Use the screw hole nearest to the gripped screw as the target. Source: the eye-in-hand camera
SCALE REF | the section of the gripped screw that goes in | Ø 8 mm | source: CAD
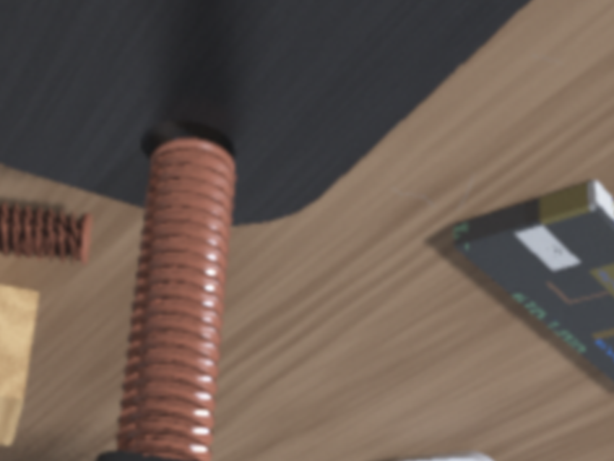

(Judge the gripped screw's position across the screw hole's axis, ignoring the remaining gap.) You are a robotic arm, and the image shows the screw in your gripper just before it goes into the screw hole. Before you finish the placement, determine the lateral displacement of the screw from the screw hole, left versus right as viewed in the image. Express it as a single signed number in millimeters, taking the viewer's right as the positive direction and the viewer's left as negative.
+1 mm

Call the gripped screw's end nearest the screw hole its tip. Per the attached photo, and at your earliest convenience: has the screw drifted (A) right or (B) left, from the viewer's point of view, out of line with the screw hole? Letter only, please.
A

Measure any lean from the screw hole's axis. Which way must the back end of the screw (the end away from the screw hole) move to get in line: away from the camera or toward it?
Away from the camera
